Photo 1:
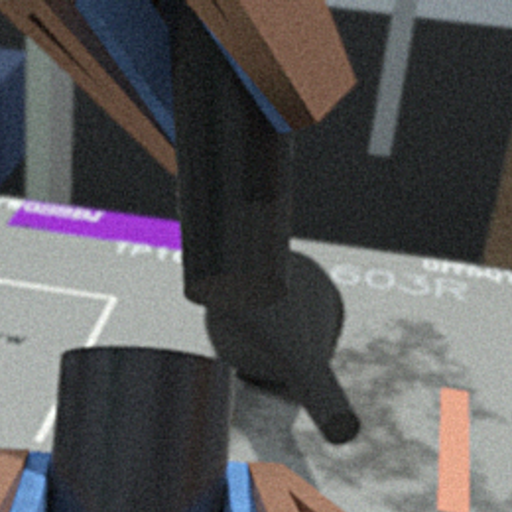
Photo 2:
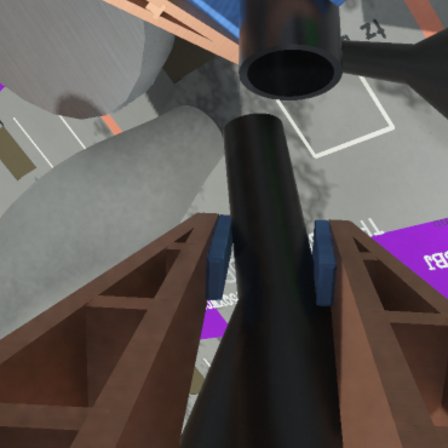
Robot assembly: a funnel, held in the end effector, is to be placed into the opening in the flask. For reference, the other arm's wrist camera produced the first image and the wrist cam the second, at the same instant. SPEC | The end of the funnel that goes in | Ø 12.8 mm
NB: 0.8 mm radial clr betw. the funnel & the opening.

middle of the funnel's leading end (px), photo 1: (236, 292)
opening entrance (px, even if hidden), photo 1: (147, 364)
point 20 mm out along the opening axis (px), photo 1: (164, 166)
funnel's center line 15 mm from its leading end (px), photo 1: (233, 148)
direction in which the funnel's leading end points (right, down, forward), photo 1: [0.01, 0.98, -0.20]
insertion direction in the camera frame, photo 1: [-0.08, 0.99, -0.10]
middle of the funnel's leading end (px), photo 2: (252, 128)
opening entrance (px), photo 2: (290, 74)
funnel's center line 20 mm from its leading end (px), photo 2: (270, 238)
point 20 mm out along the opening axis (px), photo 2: (293, 185)
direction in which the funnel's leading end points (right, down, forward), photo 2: [-0.15, -0.92, 0.36]
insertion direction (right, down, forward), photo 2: [-0.01, -0.94, 0.35]
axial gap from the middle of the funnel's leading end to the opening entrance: 7.2 mm
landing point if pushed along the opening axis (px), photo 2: (252, 91)
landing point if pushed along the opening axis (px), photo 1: (230, 366)

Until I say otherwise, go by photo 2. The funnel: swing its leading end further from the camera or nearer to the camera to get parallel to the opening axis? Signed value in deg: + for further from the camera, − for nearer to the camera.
-1

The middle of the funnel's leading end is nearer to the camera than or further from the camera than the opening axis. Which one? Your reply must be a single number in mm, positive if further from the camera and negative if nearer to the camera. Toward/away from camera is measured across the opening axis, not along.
5.3

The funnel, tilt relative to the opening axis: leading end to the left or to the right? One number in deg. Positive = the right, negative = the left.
-8

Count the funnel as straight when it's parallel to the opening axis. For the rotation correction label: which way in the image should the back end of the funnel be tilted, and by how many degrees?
Left, 8°

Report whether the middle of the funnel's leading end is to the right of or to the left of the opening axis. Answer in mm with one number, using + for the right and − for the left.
-6.4

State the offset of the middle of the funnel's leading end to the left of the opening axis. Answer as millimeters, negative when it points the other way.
6.4

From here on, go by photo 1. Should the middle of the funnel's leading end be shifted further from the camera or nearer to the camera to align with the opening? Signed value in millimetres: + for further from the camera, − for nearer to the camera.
2.4

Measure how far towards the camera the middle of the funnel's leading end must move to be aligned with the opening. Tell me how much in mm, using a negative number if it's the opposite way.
-2.4

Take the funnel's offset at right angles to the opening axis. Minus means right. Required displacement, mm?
8.0 mm

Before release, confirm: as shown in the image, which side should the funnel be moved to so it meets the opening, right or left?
Left
